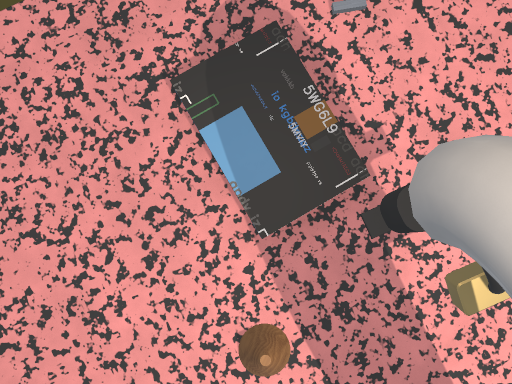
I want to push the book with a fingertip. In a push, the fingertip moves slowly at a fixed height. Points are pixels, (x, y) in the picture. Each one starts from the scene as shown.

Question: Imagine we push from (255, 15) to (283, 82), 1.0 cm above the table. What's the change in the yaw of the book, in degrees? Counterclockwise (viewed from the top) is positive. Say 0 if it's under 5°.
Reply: -12

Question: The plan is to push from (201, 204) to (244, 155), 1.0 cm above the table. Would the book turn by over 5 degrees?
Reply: No.

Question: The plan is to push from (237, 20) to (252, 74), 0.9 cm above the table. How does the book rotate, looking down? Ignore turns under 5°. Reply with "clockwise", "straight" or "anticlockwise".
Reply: straight

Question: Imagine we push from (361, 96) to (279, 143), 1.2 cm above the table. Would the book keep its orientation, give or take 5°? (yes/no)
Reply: no

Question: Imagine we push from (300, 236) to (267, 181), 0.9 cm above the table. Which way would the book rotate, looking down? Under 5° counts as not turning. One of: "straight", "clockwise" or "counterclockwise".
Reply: clockwise

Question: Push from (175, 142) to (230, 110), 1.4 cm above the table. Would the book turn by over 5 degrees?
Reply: Yes.
